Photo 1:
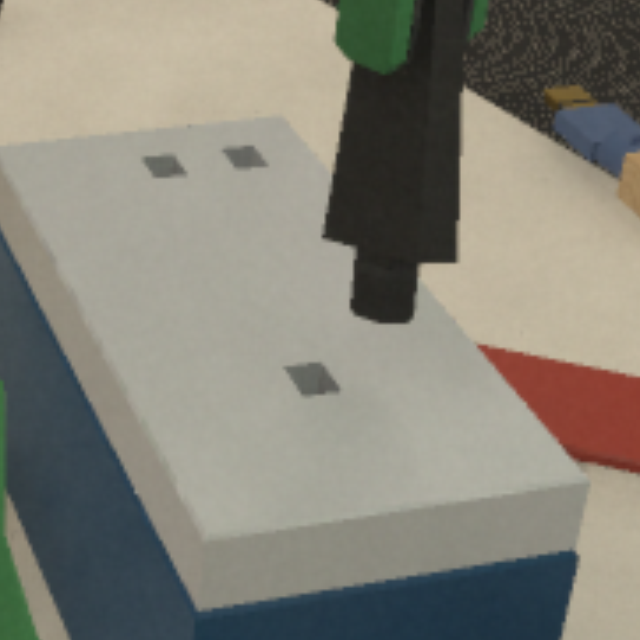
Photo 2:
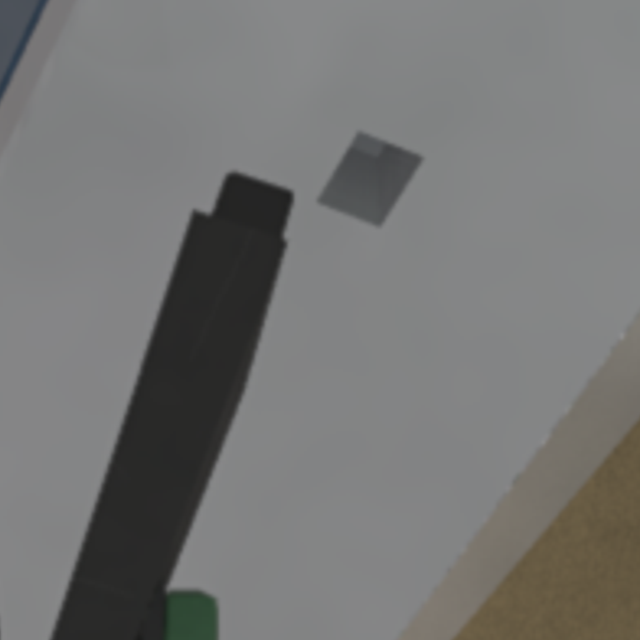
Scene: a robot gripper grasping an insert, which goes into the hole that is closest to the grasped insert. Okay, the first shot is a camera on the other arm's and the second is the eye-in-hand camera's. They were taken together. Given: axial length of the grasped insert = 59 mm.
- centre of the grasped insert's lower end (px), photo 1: (381, 318)
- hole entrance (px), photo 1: (312, 379)
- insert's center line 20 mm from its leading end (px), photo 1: (396, 170)
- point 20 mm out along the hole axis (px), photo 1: (328, 250)
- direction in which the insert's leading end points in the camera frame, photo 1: [-0.06, 0.98, 0.20]
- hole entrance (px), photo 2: (369, 180)
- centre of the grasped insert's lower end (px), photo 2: (256, 204)
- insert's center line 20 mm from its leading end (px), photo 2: (176, 425)
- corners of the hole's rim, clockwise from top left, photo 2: (358, 130), (424, 157), (380, 227), (315, 202)
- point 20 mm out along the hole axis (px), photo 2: (376, 349)
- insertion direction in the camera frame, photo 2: [0.00, -0.69, 0.72]
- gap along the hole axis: 8 mm
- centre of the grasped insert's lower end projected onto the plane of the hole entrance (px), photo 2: (257, 141)
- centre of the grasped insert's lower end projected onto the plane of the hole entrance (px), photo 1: (373, 368)

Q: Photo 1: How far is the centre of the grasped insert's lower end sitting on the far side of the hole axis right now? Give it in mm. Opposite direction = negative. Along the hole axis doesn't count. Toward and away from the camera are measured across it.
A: 5

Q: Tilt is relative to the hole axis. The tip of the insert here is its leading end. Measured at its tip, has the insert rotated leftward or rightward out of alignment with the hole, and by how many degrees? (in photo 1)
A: Rightward, 2°

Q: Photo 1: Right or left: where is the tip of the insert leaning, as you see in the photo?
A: right

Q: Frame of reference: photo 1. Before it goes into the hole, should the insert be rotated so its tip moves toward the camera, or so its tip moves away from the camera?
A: It should be rotated so its tip moves away from the camera.

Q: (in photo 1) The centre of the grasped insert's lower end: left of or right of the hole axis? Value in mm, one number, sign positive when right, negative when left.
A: 8

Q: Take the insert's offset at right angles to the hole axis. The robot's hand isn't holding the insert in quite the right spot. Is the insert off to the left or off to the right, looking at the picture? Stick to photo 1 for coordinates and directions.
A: It's off to the right.

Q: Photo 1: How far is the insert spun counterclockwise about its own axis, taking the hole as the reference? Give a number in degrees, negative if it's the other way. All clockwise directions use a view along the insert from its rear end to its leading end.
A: 14
